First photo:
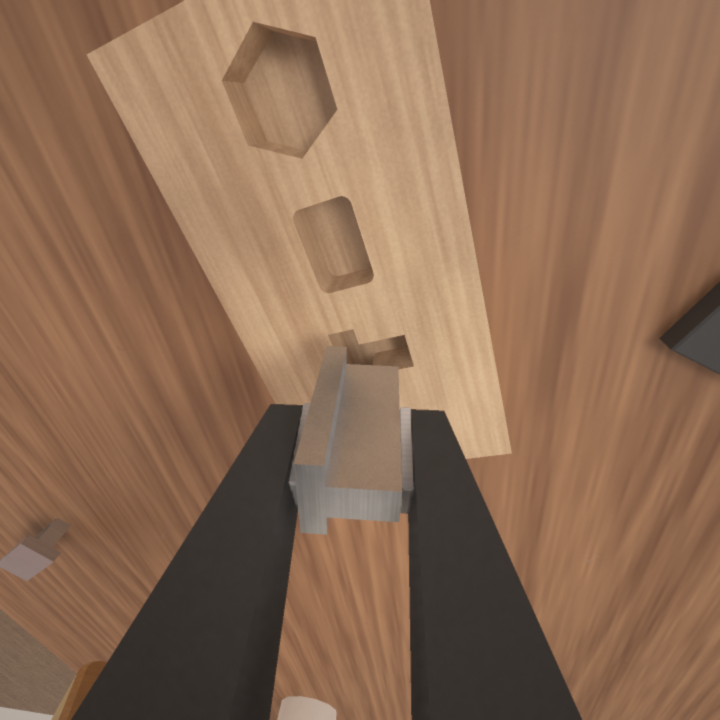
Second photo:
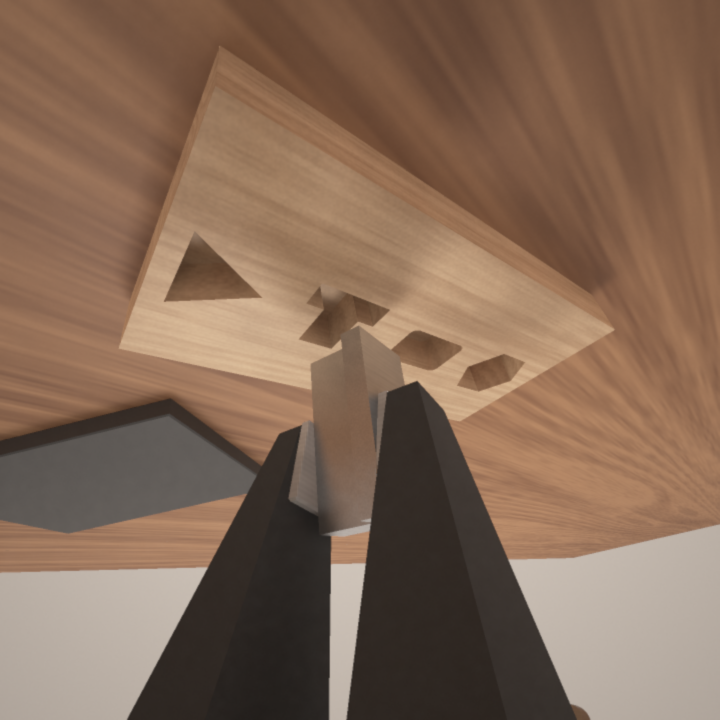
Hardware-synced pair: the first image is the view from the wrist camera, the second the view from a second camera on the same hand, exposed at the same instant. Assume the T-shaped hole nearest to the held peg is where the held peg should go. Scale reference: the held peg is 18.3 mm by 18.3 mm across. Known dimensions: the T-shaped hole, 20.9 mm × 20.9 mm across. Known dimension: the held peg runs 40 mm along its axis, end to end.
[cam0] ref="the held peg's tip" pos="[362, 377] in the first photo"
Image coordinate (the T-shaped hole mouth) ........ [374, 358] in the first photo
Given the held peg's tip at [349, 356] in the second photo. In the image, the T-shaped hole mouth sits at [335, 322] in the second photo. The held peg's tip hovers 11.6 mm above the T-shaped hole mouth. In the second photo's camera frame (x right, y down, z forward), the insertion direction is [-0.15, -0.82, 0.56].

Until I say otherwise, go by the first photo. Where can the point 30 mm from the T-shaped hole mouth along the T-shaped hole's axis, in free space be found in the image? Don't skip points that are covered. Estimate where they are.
[359, 430]
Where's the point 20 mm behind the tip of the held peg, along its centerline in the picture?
[356, 429]
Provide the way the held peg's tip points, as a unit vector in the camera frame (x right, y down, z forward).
[0.07, -0.52, 0.85]
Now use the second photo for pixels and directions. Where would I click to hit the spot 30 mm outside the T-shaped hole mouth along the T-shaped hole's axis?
[351, 425]
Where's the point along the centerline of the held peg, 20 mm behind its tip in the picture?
[358, 433]
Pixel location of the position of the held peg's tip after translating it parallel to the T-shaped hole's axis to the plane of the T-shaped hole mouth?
[343, 320]
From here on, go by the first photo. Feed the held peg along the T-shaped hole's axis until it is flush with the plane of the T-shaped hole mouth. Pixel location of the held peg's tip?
[367, 354]
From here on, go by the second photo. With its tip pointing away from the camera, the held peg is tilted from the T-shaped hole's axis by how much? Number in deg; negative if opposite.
-3
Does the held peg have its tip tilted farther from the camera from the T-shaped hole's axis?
no
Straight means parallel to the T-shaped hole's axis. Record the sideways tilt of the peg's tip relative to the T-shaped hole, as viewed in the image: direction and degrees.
Right, 3°
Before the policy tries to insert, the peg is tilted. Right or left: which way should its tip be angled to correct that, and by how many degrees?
Left, 3 degrees
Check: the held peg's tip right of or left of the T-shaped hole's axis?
right
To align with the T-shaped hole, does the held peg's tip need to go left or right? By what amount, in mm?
2.1 mm left
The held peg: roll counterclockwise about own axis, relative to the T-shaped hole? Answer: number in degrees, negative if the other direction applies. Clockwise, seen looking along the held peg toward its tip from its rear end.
-19
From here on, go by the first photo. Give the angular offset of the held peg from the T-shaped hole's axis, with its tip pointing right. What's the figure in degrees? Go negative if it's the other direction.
-4
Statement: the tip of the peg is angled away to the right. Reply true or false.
false
